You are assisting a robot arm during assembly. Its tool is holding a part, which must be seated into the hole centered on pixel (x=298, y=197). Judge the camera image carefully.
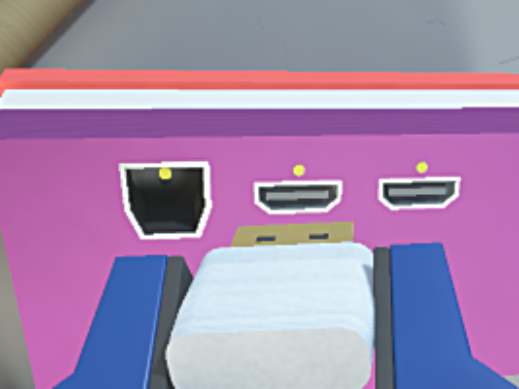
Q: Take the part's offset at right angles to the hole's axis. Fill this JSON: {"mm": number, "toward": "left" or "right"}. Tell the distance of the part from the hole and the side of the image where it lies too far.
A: {"mm": 2, "toward": "left"}
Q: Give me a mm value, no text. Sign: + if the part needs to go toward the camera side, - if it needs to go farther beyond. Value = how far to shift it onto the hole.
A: -14
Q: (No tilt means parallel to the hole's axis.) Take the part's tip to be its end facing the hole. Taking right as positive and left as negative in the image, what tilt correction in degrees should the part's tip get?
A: -13°
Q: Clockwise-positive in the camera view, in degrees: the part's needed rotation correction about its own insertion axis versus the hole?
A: 7°
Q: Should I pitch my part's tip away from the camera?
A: No.
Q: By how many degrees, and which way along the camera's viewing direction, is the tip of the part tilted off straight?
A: 5° away from the camera
